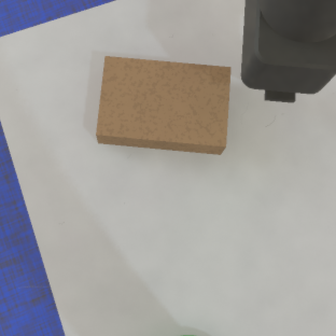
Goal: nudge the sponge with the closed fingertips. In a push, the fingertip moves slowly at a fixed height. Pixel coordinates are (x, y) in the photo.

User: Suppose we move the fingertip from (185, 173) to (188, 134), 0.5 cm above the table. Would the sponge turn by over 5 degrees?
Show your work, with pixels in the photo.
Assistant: In the photo, it goes mostly up.
The center of mass is at (163, 105). Projected to the push's height, it's at (162, 109).
The push's line passes right of the center of mass.
Pushing up, right of the center of mass, turns it counterclockwise.
Answer: Yes.
